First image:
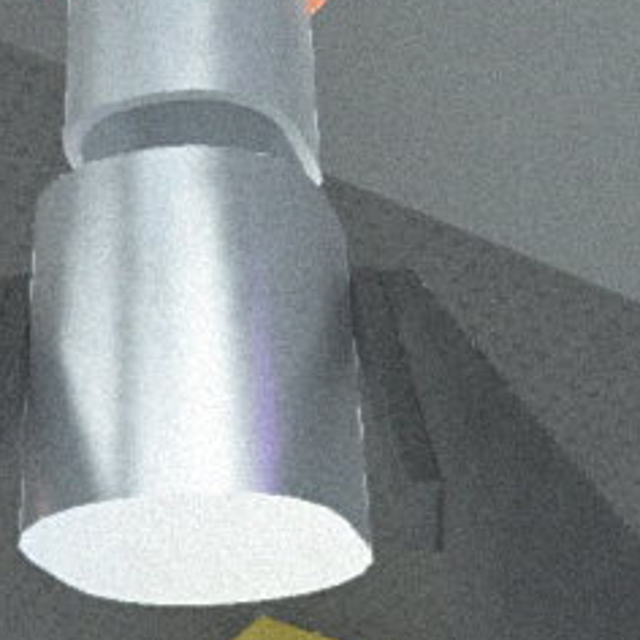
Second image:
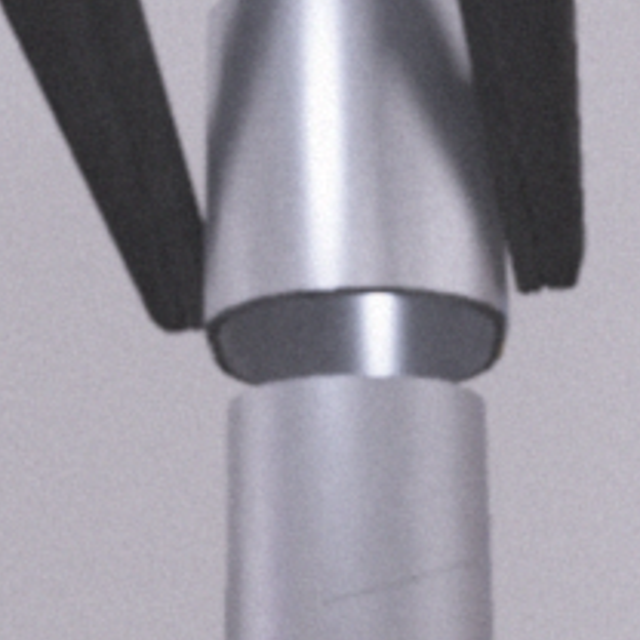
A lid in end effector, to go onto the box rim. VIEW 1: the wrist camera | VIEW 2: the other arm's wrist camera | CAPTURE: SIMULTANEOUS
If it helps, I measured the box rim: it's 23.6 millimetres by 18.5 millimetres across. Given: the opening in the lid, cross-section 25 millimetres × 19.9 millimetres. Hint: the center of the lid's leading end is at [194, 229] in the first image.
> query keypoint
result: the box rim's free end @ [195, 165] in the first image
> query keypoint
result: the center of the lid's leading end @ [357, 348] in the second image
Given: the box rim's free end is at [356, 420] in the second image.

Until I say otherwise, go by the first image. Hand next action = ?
It's lined up and straight, so slide it straight on.

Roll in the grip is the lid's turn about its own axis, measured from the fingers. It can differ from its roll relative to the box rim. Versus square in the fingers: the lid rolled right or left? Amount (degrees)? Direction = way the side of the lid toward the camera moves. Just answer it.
18° left

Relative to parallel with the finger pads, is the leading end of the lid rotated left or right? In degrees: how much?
0°
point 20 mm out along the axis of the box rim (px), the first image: [199, 412]
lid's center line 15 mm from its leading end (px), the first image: [198, 418]
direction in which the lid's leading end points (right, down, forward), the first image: [-0.04, -0.81, 0.59]
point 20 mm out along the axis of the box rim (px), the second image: [353, 166]
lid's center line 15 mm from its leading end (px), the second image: [353, 161]
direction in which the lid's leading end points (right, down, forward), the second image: [0.02, 0.96, -0.28]
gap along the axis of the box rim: 5.5 mm
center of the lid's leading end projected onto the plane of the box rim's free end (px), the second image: [358, 420]
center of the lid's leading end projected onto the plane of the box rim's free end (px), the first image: [193, 166]

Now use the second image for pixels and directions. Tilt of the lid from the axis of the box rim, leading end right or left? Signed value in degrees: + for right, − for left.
0
